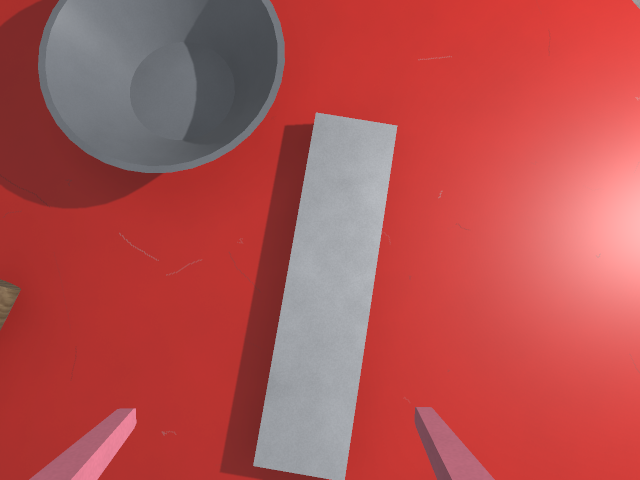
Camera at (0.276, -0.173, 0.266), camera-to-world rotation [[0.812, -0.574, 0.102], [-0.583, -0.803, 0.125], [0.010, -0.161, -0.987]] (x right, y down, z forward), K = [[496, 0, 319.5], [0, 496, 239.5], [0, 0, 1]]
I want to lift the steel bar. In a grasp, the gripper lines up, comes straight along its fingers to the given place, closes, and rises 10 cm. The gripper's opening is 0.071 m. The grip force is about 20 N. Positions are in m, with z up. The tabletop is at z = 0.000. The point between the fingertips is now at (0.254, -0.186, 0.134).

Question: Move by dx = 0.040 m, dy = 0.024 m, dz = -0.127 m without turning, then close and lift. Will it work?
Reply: Yes.
